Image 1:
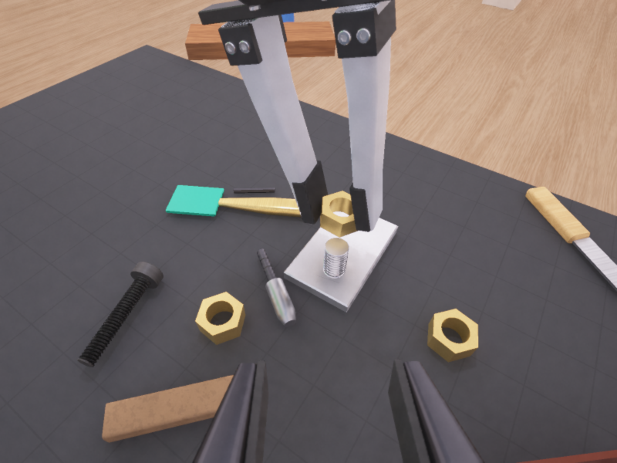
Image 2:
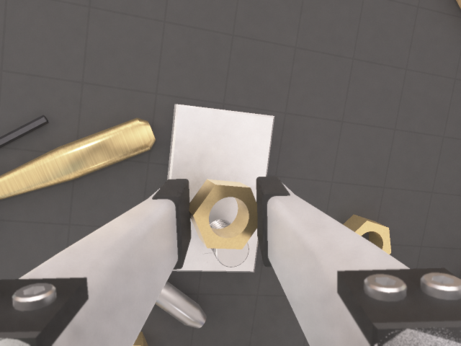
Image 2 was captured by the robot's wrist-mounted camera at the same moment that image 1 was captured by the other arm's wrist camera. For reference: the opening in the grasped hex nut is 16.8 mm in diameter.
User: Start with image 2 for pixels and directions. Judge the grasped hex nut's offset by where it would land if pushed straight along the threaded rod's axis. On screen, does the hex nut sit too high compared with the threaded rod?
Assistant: Yes
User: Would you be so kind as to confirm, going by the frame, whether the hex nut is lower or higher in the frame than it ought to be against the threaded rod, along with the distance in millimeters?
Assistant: Higher, 19.7 mm
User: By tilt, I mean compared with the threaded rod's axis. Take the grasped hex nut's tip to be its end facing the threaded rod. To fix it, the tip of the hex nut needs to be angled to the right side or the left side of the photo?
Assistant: It needs to be angled to the right side.
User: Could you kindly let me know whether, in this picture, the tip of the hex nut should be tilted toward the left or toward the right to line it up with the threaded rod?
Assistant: The tip should be tilted toward the right.
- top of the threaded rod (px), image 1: (337, 246)
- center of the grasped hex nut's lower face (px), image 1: (339, 220)
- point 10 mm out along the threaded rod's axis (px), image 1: (338, 236)
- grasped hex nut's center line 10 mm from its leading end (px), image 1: (341, 210)
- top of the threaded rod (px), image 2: (232, 251)
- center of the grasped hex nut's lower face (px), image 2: (219, 209)
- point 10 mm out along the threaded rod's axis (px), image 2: (239, 259)
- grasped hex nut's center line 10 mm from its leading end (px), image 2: (226, 215)
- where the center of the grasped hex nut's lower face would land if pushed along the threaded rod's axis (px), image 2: (218, 209)
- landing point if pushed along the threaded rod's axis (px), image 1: (339, 222)
